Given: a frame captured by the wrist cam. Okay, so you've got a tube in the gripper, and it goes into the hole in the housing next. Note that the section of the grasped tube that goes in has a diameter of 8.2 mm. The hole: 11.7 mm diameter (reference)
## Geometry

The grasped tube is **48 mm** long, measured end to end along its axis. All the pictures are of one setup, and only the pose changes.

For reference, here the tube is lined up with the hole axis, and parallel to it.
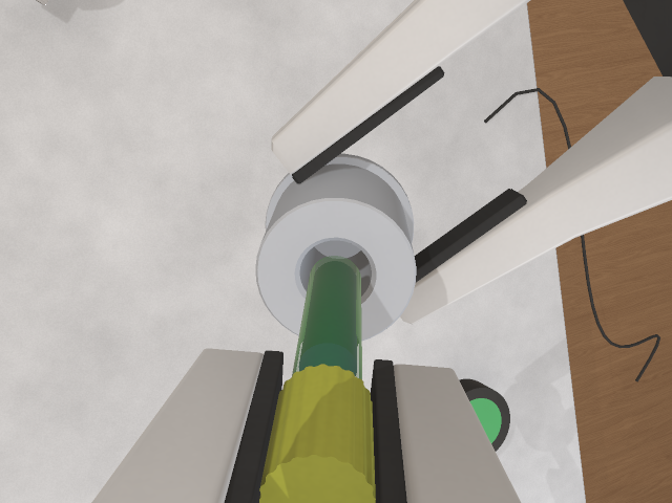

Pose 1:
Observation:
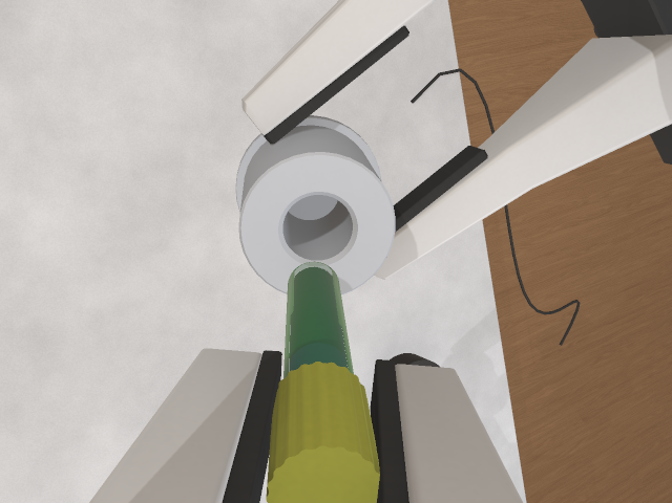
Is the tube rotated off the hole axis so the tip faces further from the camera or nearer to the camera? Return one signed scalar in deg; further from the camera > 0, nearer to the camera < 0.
3

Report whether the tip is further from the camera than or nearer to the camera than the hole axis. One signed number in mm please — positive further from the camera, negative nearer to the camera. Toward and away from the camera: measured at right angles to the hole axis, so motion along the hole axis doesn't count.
6.8

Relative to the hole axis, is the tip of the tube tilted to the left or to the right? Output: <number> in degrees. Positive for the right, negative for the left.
2

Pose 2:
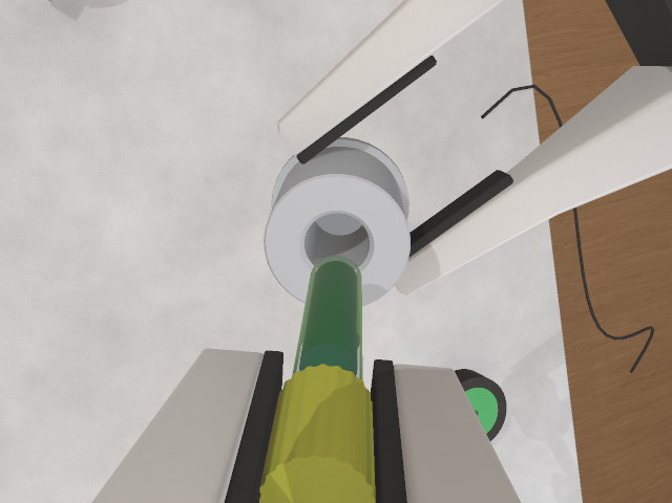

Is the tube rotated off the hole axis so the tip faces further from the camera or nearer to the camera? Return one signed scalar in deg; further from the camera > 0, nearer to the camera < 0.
0

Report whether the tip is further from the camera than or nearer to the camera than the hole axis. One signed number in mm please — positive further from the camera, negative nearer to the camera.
1.0

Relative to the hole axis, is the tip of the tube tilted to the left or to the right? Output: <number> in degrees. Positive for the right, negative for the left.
0

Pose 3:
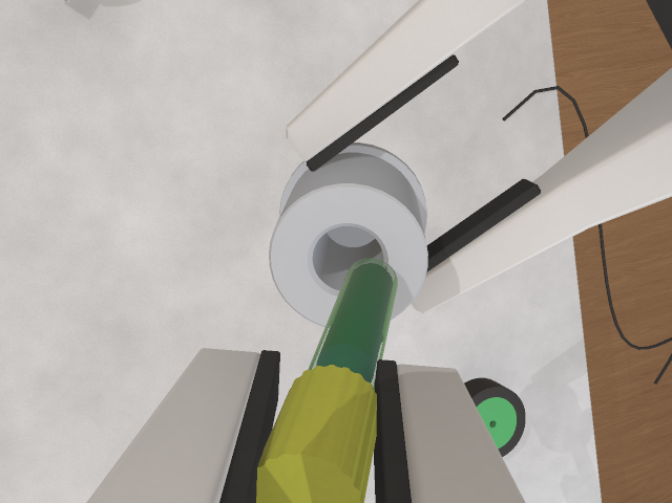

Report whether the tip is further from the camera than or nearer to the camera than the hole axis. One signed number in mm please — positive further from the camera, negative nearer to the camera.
1.8

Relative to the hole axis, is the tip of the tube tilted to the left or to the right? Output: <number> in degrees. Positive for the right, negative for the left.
7

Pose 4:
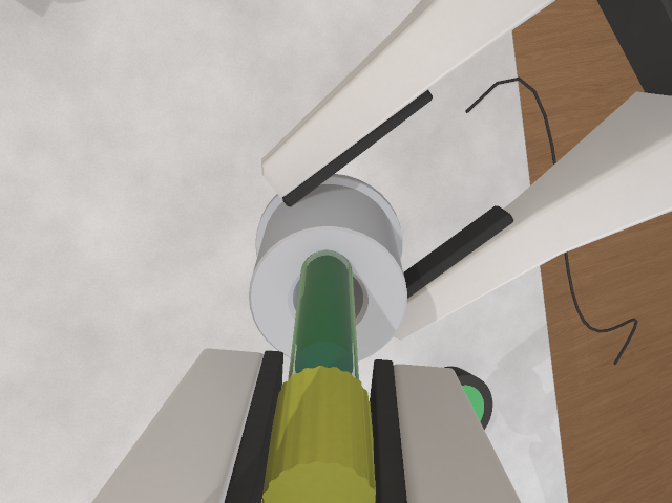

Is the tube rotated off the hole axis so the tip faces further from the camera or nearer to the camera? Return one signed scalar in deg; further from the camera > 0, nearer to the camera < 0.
0

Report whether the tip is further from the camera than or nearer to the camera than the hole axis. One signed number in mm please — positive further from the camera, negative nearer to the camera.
-5.5

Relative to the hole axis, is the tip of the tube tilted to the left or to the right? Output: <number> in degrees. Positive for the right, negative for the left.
0

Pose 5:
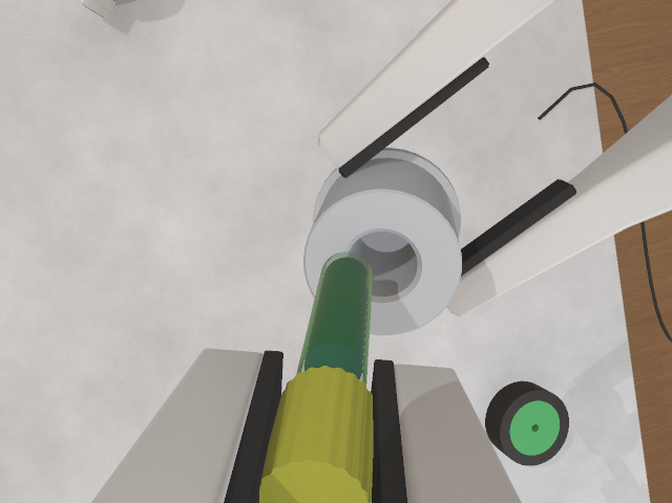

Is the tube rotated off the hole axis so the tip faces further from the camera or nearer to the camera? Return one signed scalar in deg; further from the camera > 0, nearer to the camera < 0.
-1

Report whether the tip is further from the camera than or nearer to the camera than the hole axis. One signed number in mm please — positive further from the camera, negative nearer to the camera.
0.8

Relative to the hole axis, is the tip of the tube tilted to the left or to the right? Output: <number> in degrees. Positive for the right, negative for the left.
-2

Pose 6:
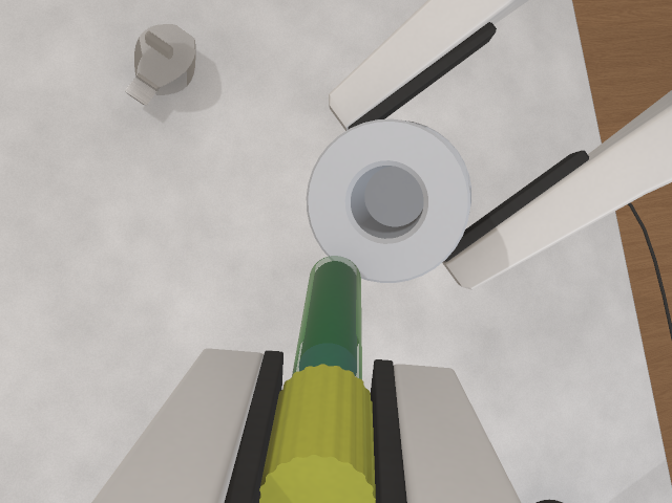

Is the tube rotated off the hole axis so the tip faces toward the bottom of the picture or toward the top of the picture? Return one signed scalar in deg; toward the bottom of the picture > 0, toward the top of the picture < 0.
-14

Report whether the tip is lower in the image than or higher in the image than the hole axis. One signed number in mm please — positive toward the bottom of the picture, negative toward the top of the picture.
11.9

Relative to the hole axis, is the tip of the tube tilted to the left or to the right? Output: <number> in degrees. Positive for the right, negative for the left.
-7

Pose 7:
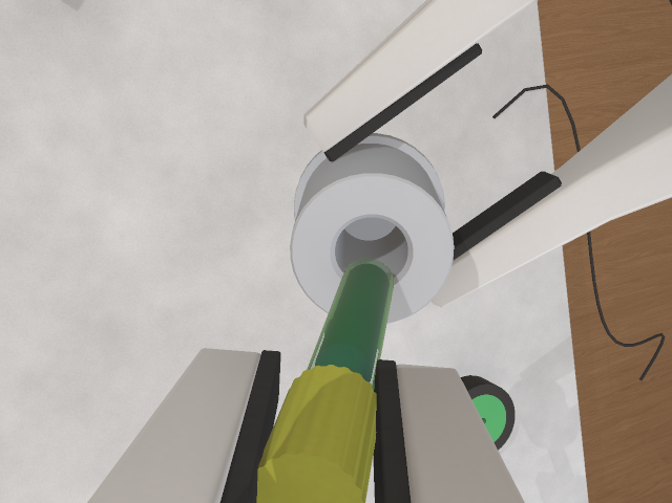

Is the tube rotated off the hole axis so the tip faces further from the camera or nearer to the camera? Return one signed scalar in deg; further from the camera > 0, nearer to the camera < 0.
1

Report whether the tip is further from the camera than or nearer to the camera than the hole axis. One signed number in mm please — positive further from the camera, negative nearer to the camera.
4.2

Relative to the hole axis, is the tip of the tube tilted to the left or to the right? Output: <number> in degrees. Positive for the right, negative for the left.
7
